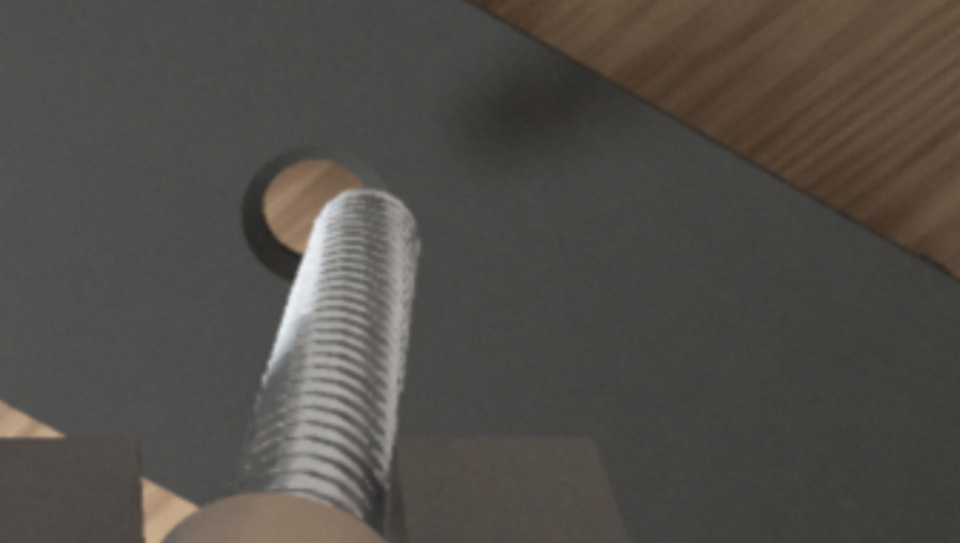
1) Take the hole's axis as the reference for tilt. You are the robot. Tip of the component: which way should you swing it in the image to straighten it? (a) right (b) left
b
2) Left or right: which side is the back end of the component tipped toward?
Left
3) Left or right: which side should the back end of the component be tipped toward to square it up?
Right
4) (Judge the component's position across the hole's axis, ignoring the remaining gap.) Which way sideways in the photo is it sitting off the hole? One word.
right
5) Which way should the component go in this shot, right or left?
It should go left.
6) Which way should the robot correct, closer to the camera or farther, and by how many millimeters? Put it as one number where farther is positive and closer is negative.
+2.9 mm
